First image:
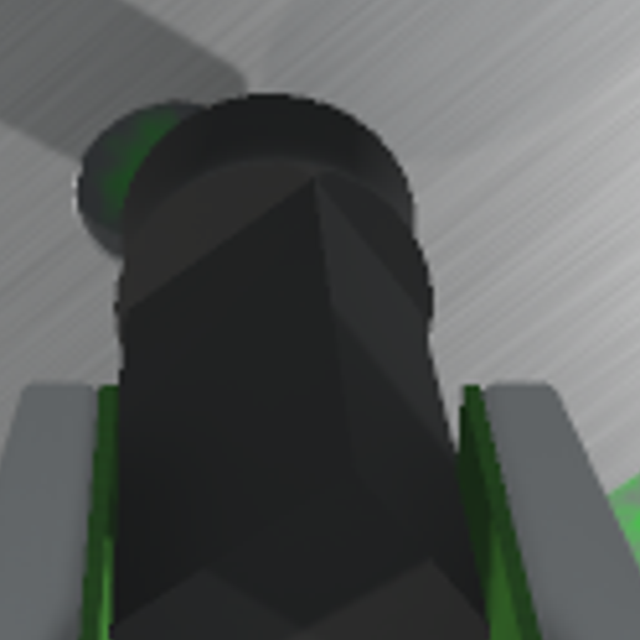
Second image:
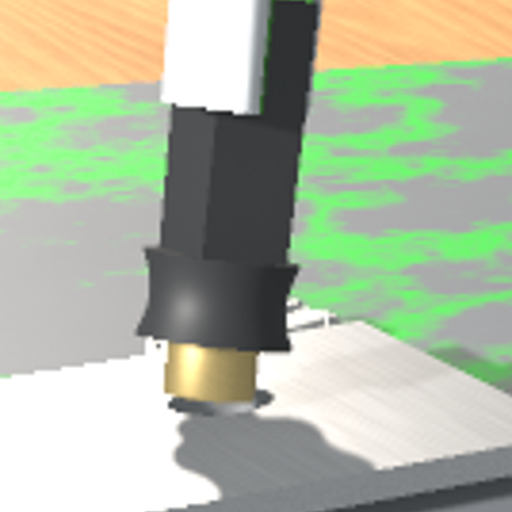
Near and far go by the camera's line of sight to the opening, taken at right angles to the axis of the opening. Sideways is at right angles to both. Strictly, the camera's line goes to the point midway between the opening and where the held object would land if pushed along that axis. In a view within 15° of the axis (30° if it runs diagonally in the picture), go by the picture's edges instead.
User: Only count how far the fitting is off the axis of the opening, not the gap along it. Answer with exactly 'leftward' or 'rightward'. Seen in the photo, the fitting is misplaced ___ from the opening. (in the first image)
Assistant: rightward

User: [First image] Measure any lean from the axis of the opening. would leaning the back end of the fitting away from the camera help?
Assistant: yes

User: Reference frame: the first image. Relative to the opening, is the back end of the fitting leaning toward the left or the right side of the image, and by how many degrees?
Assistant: Toward the left side, 9 degrees

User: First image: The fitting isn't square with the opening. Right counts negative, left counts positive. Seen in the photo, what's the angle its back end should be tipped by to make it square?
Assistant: -9°

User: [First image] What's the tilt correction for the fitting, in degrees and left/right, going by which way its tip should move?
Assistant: 9° left
